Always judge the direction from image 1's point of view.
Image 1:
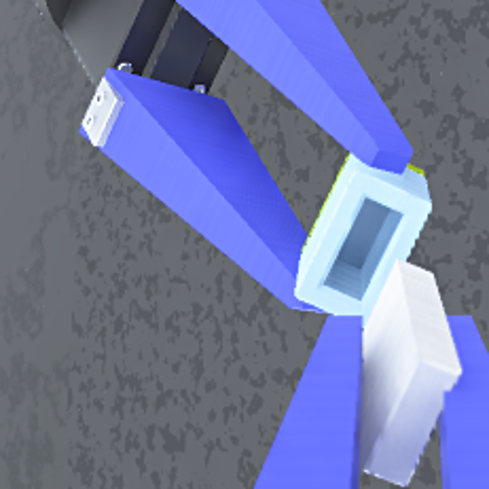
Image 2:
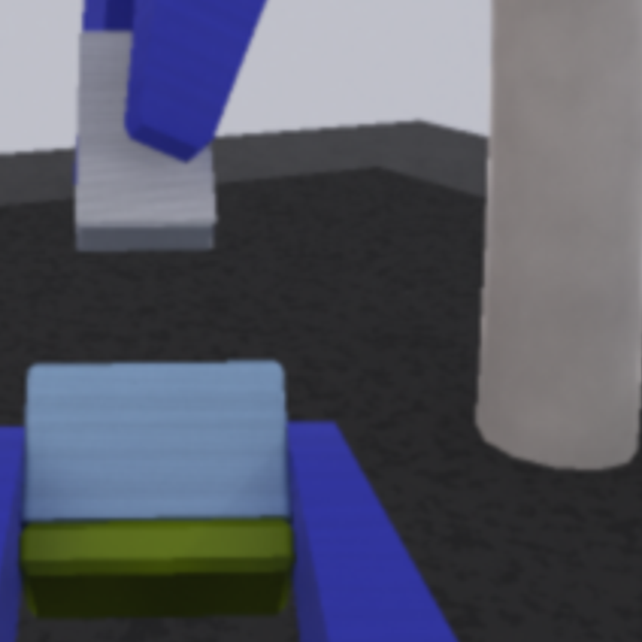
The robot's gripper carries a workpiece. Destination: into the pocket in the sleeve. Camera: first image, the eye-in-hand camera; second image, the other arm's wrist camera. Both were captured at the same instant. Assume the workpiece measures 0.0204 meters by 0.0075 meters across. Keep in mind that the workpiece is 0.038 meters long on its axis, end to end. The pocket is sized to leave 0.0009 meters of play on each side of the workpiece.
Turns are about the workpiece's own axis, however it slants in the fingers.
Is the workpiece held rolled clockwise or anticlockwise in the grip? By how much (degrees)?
25 deg clockwise
